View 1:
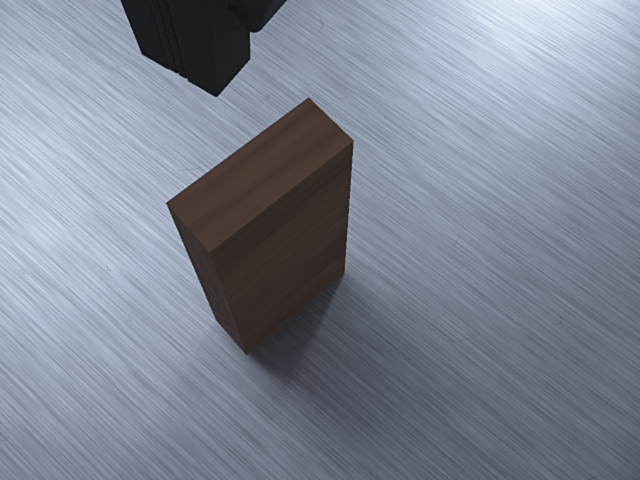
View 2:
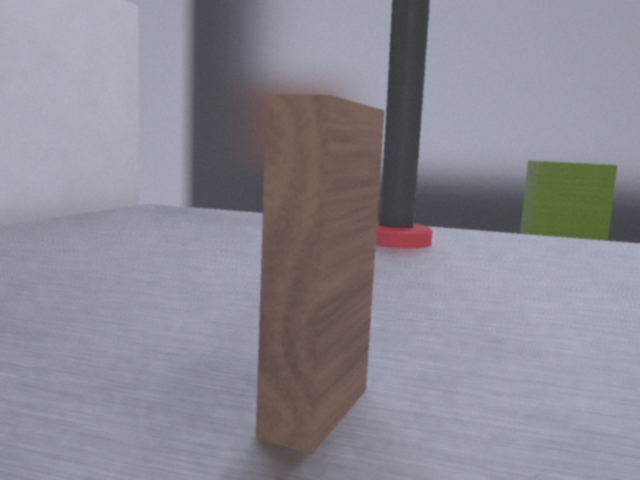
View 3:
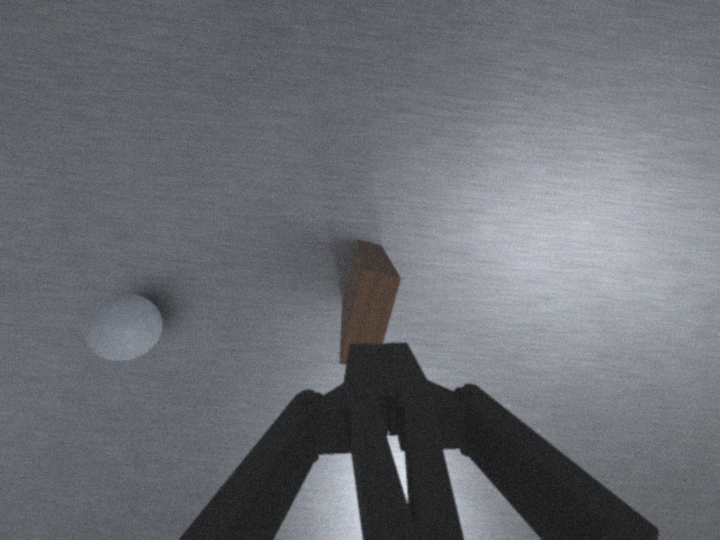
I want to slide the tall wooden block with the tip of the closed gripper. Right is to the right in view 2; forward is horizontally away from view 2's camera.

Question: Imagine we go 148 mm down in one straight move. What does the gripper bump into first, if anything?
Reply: The tall wooden block
